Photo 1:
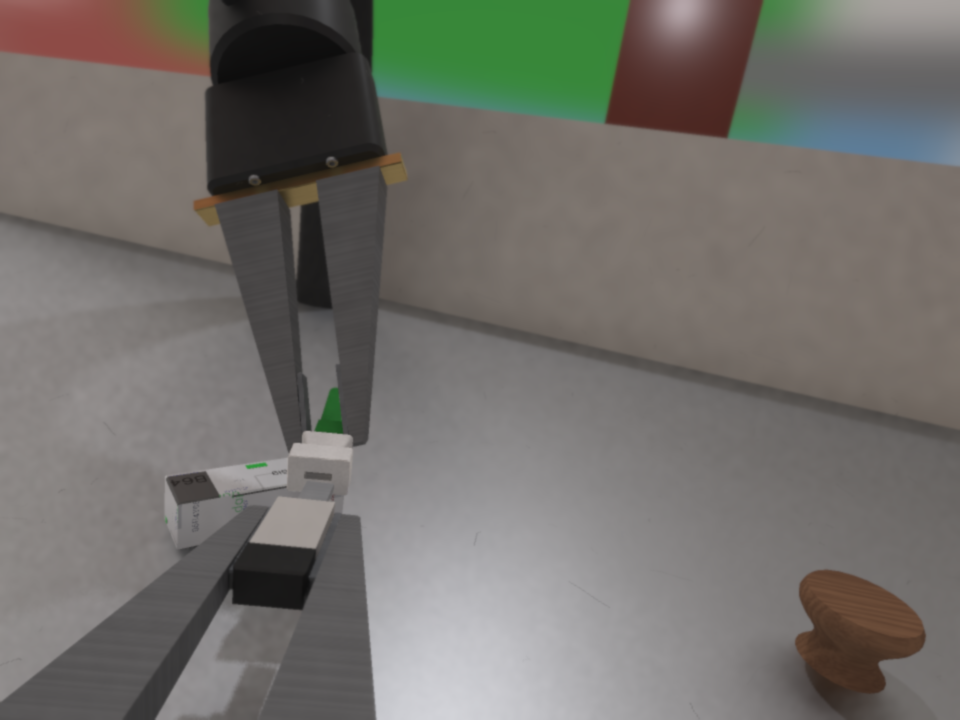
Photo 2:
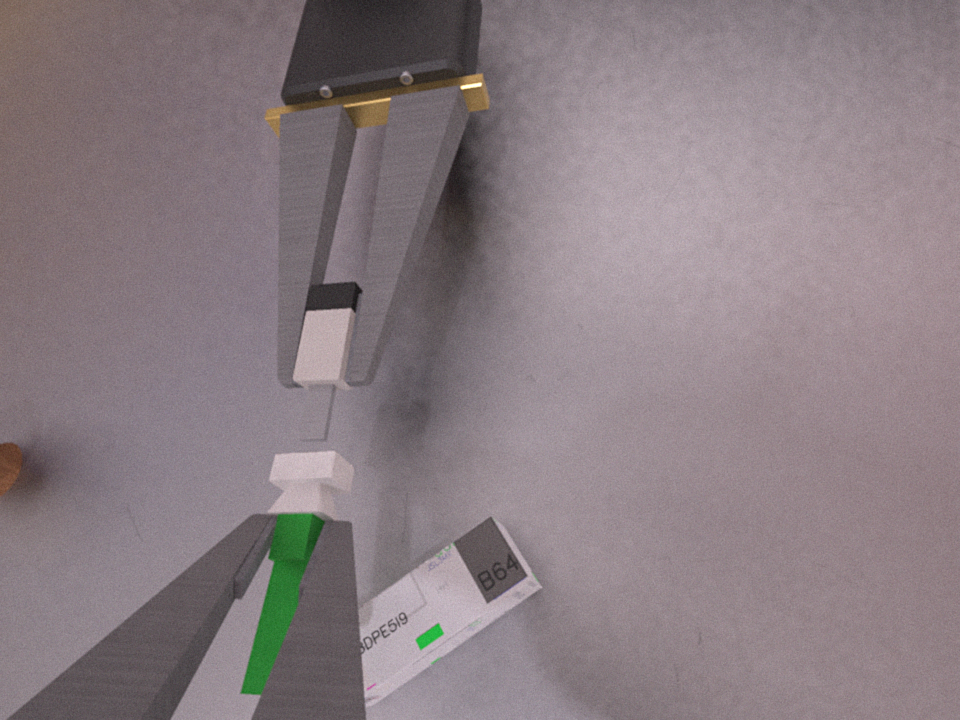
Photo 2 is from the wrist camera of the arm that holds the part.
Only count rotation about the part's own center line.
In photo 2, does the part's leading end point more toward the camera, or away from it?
Away

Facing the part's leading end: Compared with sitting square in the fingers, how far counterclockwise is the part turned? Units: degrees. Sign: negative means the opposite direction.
-21
